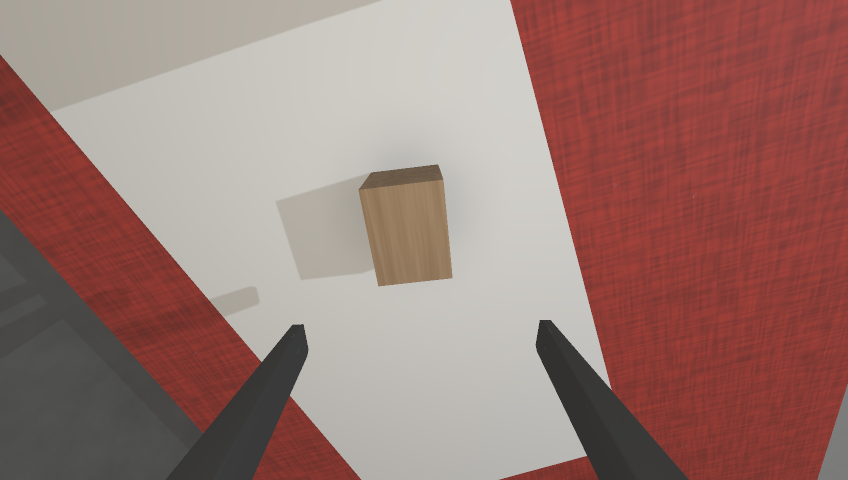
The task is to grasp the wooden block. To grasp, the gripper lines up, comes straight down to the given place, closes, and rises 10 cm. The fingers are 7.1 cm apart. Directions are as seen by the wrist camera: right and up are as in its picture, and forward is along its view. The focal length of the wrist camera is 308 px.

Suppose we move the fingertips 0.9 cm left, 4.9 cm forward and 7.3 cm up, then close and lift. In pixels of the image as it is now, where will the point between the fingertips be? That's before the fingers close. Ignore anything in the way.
[402, 146]

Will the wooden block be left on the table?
Yes.

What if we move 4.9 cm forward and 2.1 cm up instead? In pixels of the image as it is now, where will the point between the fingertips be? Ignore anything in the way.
[422, 257]

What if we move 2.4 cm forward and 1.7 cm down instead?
[422, 359]

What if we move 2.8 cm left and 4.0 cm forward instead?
[358, 306]

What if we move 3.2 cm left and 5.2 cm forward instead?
[355, 301]
